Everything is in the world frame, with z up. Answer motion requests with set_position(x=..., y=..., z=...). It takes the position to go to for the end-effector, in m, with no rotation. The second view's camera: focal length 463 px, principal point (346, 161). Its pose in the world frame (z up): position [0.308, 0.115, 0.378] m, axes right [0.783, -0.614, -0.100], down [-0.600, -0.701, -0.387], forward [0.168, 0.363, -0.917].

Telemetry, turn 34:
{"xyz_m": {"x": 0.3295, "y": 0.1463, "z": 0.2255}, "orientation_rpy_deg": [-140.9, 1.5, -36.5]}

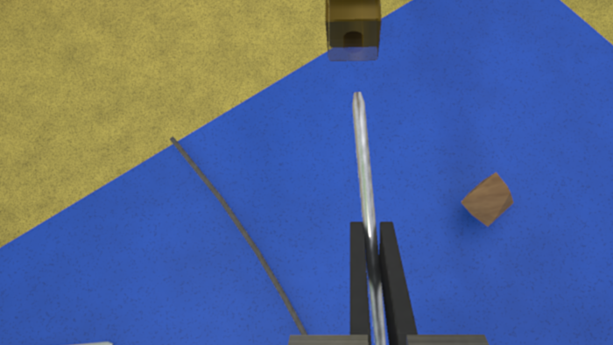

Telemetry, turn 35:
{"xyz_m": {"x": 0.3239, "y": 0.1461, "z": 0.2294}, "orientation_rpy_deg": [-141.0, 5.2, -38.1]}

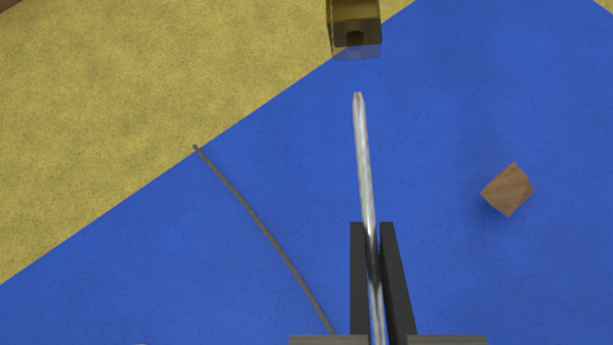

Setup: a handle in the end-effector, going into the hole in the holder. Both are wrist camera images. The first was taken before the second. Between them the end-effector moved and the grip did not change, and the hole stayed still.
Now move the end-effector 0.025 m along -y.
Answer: set_position(x=0.3239, y=0.1211, z=0.2294)
